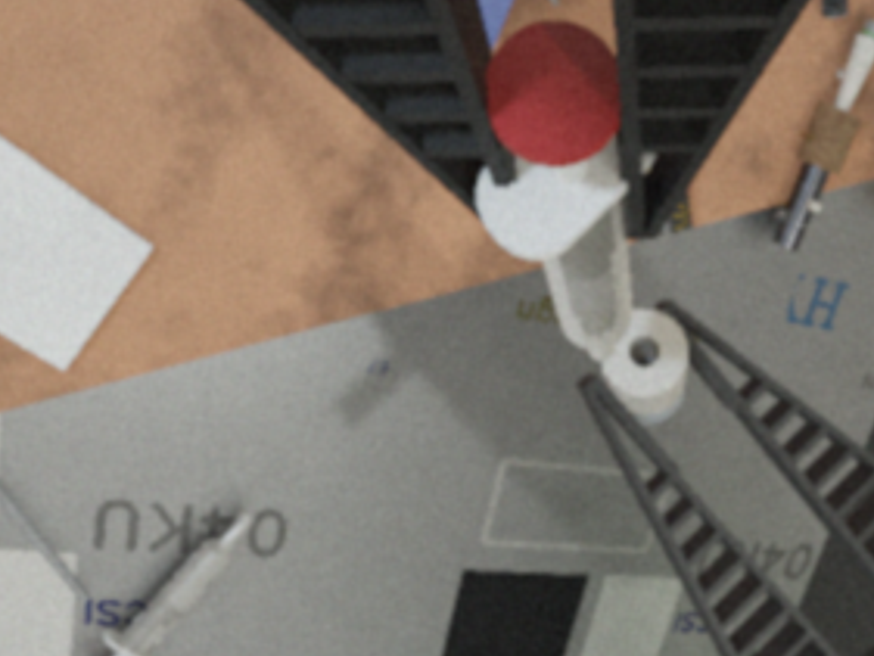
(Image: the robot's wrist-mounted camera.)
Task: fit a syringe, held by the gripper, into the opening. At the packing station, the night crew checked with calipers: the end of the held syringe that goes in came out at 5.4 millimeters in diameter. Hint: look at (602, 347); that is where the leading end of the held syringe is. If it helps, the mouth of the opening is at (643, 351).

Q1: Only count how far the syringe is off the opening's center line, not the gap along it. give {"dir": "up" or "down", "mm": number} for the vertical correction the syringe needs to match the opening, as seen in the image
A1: {"dir": "up", "mm": 6.3}
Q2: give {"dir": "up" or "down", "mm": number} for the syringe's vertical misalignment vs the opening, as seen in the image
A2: {"dir": "down", "mm": 6.3}
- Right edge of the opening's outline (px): (660, 351)
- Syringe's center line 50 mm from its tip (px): (579, 224)
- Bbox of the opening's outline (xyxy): [628, 335, 659, 367]
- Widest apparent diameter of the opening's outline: 32 px
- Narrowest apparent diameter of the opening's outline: 32 px
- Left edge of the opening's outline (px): (627, 351)
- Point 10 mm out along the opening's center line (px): (642, 335)
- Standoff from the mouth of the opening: 25.2 mm
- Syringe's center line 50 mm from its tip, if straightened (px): (579, 224)
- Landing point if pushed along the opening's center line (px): (609, 387)
